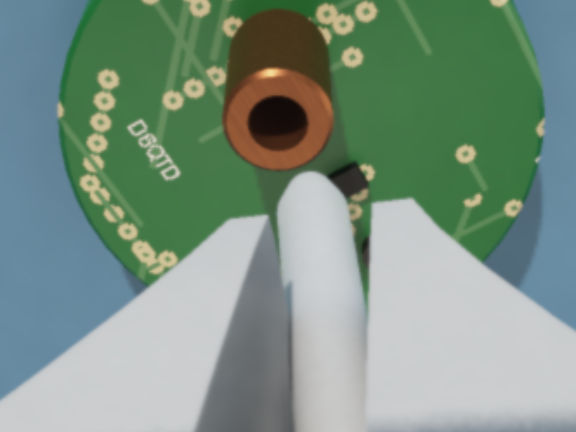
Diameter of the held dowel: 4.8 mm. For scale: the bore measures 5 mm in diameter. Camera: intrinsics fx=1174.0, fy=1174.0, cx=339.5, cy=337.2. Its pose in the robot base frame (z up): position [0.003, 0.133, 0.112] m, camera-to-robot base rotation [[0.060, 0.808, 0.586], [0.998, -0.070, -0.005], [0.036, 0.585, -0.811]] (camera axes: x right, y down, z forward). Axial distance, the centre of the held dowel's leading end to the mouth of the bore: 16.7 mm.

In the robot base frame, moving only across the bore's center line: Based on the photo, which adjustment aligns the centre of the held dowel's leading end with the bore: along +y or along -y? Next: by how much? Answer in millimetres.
-y, 2.6 mm
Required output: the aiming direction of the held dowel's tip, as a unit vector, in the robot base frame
[0.00, -0.05, -1.00]
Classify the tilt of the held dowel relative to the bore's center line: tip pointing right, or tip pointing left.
Left
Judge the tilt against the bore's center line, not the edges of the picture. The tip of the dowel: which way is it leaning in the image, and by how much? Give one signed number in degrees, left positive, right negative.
3°
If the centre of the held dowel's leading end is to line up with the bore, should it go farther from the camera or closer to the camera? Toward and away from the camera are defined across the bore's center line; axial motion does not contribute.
Farther
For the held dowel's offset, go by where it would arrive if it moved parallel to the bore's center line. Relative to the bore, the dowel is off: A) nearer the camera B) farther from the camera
A
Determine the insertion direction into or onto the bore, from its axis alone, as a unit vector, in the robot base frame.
[0.00, 0.00, -1.00]
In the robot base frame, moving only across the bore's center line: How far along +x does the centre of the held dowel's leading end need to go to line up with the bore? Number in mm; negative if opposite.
2.6
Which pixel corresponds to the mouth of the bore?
(277, 123)
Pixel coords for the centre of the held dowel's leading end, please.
(310, 192)
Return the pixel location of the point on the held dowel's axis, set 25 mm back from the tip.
(339, 423)
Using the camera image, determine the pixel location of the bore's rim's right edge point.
(308, 123)
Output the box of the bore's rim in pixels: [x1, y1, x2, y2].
[247, 95, 308, 151]
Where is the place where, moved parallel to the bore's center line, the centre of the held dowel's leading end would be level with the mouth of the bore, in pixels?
(306, 91)
